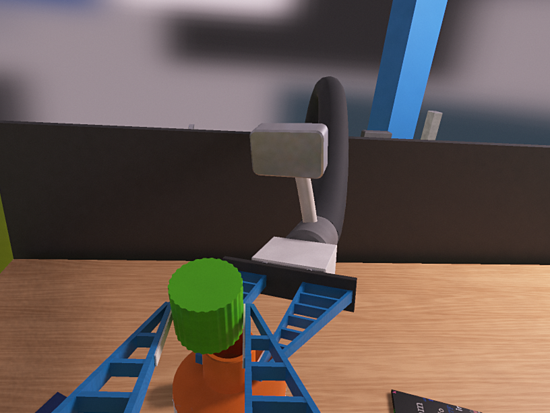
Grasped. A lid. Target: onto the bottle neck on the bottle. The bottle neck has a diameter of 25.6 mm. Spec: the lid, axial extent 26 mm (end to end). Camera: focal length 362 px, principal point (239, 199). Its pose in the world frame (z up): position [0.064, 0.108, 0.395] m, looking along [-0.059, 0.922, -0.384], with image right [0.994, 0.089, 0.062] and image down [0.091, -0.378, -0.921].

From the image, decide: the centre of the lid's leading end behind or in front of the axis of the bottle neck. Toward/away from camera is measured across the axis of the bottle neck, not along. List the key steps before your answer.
Leading end at (209, 323), bottle neck at (228, 341)
Gap along the axis ≈ 12.9 mm
Pushed straight on, it lands at (210, 345)
Its miss has a component of 3.6 px toward the viewer
Scale that way ≈ 1.59 px/mm
Offset = 3.6 / 1.59 = 2.3 mm
Answer: in front
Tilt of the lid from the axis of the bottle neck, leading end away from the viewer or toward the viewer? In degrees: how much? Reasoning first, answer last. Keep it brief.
Leading end at (209, 323)
20 mm back along its center line: (206, 292)
If it were straight, that would be at (207, 287)
The difference has a component of 4.7 px toward the viewer
At about 1.42 px/mm, that's 4.7 / 1.42 = 3.3 mm
Its tail end leans asin(3.3 / 20) = 9° that way, so its leading end points away from the viewer
Answer: away, 9 degrees
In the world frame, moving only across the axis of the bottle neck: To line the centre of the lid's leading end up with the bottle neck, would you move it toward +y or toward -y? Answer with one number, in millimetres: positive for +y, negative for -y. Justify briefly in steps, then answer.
Move to the right ≈ 8.6 mm, along [0.98, 0.16, 0.06]
Move away from the viewer ≈ 2.3 mm, along [-0.16, 0.99, -0.01]
y: 8.6 × 0.16 + 2.3 × 0.99 = 3.7 mm
Answer: 3.7
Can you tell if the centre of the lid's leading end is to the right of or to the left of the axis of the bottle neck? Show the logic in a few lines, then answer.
Leading end at (209, 323), bottle neck at (228, 341)
Gap along the axis ≈ 12.9 mm
Pushed straight on, it lands at (210, 345)
Its miss has a component of 18.4 px to the left
Scale that way ≈ 2.13 px/mm
Offset = 18.4 / 2.13 = 8.6 mm
Answer: left
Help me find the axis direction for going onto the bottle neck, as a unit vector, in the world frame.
[0.07, 0.00, -1.00]
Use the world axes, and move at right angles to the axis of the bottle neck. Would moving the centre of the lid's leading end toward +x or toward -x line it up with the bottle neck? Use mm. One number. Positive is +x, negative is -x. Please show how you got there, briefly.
Move to the right ≈ 8.6 mm, along [0.98, 0.16, 0.06]
Move away from the viewer ≈ 2.3 mm, along [-0.16, 0.99, -0.01]
x: 8.6 × 0.98 + 2.3 × -0.16 = 8.1 mm
Answer: 8.1
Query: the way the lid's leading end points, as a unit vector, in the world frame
[0.07, 0.17, -0.98]
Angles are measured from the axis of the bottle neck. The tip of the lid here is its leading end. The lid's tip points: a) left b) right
b
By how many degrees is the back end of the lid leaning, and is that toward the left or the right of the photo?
2°, toward the left.
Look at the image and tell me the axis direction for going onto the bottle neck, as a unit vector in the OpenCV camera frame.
[0.00, 0.93, 0.38]
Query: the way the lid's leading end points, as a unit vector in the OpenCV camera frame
[0.02, 0.85, 0.53]
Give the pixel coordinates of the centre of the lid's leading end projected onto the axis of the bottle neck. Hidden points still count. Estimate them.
(228, 319)
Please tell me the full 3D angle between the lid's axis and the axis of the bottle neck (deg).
10 degrees
